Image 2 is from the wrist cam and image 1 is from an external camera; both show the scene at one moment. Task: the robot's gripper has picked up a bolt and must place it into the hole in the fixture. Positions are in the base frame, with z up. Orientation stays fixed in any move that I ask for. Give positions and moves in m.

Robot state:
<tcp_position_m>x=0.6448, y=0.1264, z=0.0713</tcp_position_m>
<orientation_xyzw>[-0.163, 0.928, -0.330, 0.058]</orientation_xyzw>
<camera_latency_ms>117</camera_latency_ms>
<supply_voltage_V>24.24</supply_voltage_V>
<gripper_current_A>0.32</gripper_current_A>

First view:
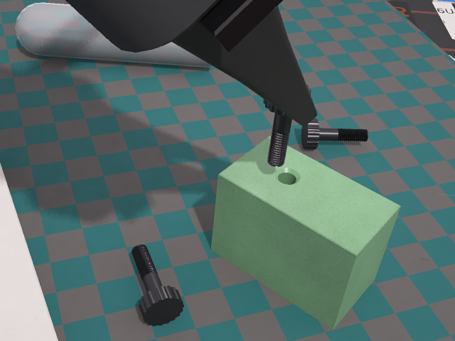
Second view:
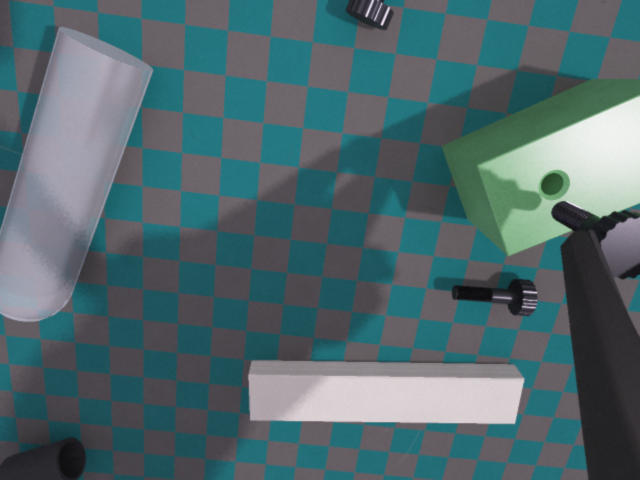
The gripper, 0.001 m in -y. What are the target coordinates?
x=0.6448, y=0.1254, z=0.0713
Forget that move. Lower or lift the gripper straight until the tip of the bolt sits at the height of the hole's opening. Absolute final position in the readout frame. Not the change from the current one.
x=0.6448, y=0.1264, z=0.0638
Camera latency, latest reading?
117 ms
